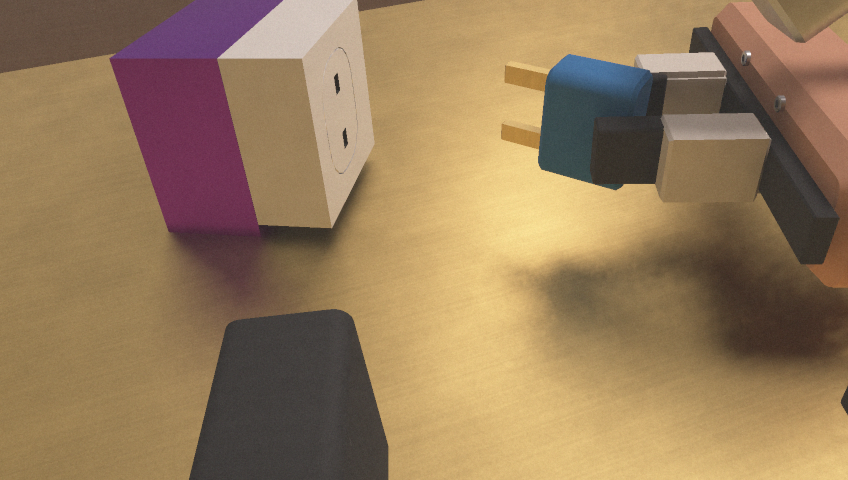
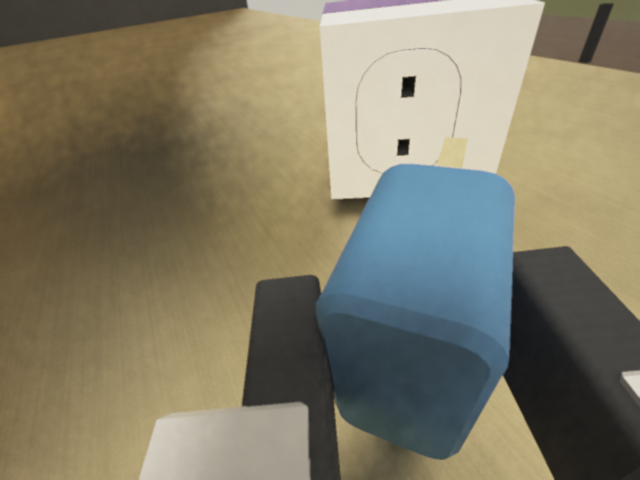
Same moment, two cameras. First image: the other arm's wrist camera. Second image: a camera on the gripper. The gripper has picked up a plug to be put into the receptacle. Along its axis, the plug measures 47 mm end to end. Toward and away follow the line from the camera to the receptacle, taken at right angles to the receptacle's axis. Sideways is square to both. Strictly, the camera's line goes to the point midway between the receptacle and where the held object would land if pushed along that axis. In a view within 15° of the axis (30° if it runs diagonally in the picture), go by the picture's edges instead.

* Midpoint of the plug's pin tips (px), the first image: [504, 101]
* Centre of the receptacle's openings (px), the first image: [341, 111]
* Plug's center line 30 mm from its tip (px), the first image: [586, 120]
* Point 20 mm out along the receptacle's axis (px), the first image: [393, 112]
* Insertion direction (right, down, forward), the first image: [-0.98, -0.05, 0.19]
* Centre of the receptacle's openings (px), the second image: [405, 119]
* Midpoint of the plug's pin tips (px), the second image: [446, 196]
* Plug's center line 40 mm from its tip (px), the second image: [405, 355]
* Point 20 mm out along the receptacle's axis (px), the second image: [415, 141]
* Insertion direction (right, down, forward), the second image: [0.06, -0.65, 0.76]
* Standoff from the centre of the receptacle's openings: 61 mm
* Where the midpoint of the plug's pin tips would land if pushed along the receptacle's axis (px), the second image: [404, 104]
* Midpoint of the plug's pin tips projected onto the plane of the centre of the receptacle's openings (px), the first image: [338, 99]
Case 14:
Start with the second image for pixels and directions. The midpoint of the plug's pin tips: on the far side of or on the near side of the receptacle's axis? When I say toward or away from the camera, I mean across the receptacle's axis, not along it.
Near side
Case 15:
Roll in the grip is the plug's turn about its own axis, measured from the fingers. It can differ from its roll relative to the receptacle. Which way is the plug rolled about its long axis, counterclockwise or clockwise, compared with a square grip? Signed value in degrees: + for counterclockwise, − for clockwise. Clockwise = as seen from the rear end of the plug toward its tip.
1
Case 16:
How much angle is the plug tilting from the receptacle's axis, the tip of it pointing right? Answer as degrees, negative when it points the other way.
20
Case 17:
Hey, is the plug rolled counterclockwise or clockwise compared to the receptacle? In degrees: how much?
Counterclockwise, 1 degree
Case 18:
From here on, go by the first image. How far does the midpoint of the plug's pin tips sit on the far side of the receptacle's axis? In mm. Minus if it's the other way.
-3
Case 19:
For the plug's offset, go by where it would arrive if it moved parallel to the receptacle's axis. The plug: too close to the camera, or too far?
Too close
